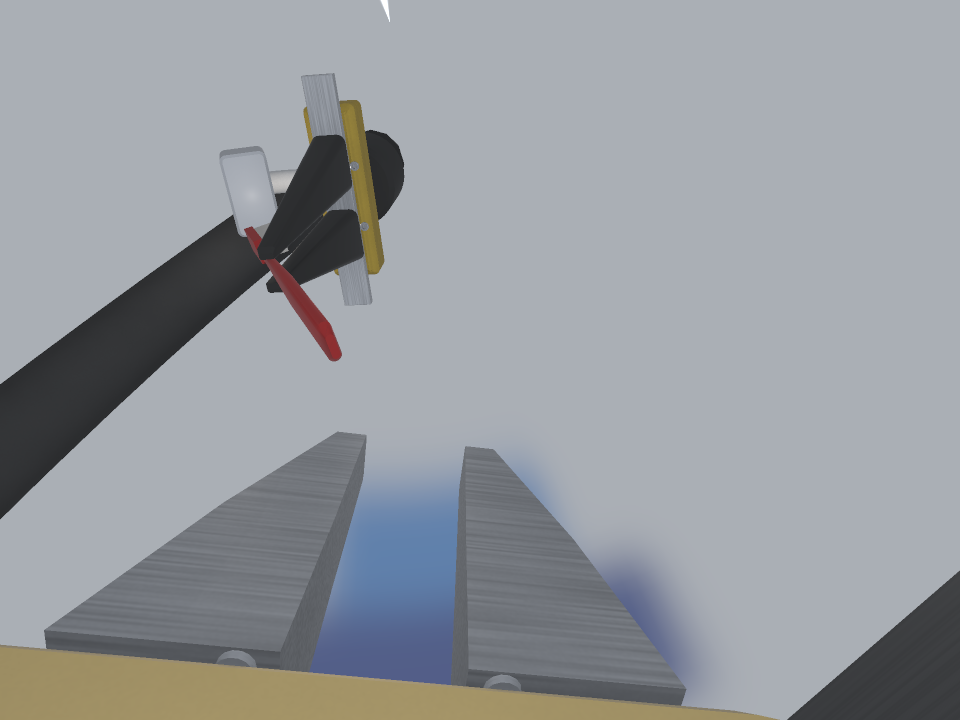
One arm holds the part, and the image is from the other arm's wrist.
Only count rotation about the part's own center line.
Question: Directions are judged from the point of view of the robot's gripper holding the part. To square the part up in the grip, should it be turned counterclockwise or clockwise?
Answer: counterclockwise

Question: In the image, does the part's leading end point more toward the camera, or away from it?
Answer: toward

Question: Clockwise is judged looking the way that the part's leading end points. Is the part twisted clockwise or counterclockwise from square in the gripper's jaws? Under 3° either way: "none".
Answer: clockwise
